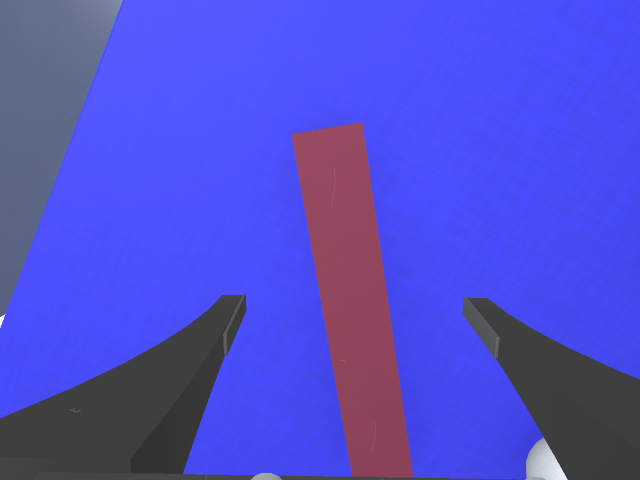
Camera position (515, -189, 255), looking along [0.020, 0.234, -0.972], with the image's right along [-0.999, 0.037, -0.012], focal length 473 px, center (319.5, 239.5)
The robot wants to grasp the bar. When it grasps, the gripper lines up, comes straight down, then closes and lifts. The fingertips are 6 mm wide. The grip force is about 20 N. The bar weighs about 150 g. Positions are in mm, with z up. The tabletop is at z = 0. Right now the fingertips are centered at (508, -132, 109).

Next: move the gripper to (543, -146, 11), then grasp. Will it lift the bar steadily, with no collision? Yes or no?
No

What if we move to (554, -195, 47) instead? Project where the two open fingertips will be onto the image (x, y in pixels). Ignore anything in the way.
(152, 115) and (318, 116)

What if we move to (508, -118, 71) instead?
(263, 300) and (435, 302)
